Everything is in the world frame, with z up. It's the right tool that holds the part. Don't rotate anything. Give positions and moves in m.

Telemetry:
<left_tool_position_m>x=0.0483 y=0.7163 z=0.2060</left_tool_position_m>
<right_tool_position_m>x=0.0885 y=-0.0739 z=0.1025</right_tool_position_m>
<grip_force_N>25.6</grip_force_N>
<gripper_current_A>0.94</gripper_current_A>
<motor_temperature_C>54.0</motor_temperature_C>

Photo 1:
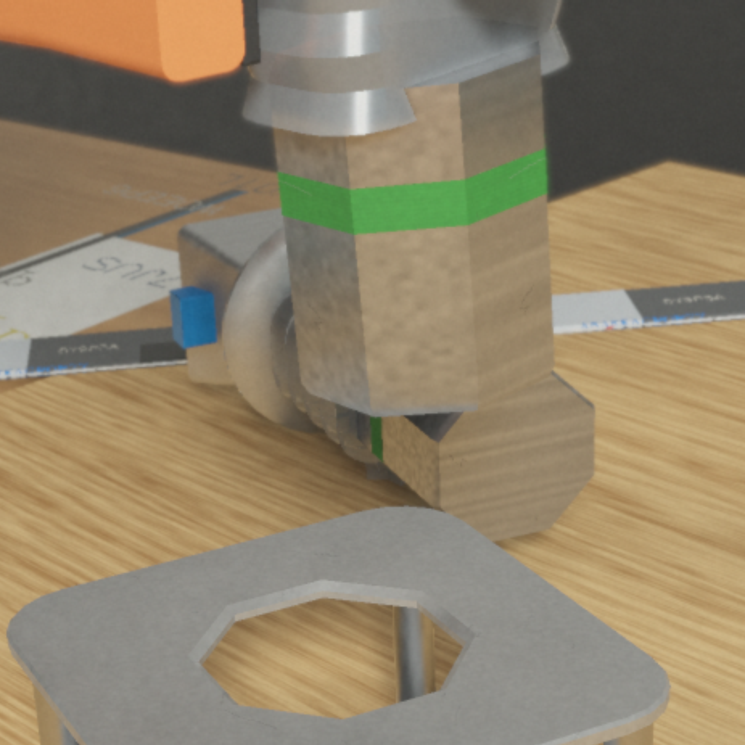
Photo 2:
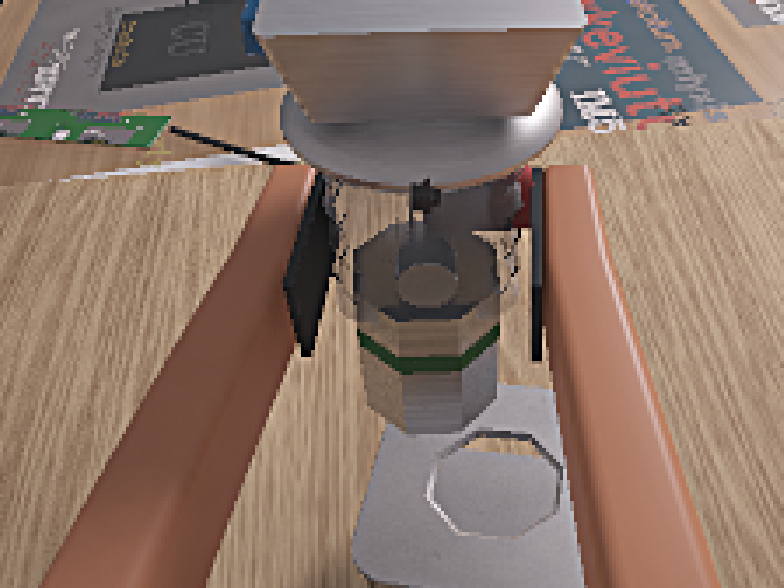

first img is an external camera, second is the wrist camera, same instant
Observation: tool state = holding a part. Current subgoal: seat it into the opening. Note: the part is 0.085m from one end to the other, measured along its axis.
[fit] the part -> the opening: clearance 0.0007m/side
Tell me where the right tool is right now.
x=0.0885 y=-0.0739 z=0.1025
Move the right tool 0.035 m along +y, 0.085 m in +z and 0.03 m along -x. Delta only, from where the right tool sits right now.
x=-0.0300 y=0.0350 z=0.0850
